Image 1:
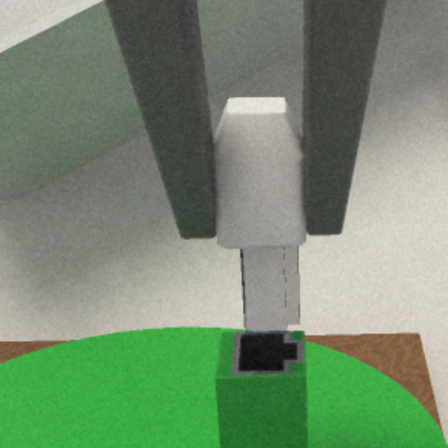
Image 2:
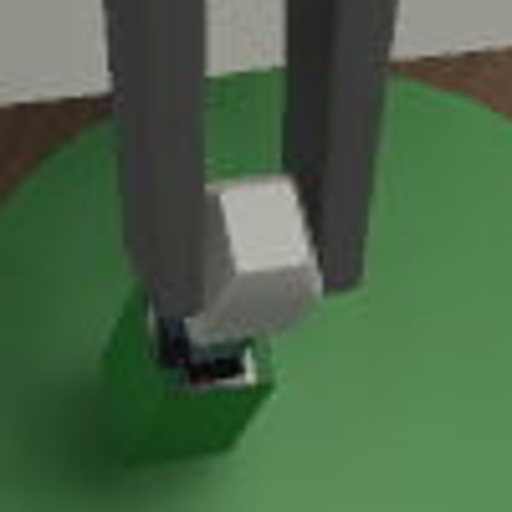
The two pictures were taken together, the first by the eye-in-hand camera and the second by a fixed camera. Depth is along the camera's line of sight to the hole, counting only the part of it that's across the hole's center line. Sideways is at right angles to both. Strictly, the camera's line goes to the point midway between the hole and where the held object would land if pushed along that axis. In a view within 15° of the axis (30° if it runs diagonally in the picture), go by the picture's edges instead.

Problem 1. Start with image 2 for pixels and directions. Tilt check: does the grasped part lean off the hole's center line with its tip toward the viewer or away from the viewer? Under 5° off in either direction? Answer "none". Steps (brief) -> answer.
Tip at [208, 312]
30 mm back along its center line: [257, 238]
If it were straight, that would be at [254, 229]
The difference has a component of 6.3 px toward the viewer
At about 8.48 px/mm, that's 6.3 / 8.48 = 0.7 mm
Its tail end leans asin(0.7 / 30) = 1° that way, so its tip points away from the viewer
=> none
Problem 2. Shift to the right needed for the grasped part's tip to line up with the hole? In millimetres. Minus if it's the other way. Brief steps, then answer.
Tip at [208, 312], hole at [207, 331]
Gap along the axis ≈ 6.3 mm
Pushed straight in, it lands at [199, 328]
Its miss has a component of 8.4 px to the left
Scale that way ≈ 8.27 px/mm
Offset = 8.4 / 8.27 = 1.0 mm
=> +1.0
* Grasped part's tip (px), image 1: [265, 319]
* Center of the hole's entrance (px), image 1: [261, 352]
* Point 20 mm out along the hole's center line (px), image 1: [256, 239]
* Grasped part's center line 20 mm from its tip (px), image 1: [260, 200]
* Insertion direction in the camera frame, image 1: [0.00, 0.85, 0.52]
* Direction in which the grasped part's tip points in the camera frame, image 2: [-0.24, 0.07, 0.97]
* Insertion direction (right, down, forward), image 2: [-0.24, 0.10, 0.97]
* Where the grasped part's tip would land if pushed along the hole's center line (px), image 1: [267, 353]
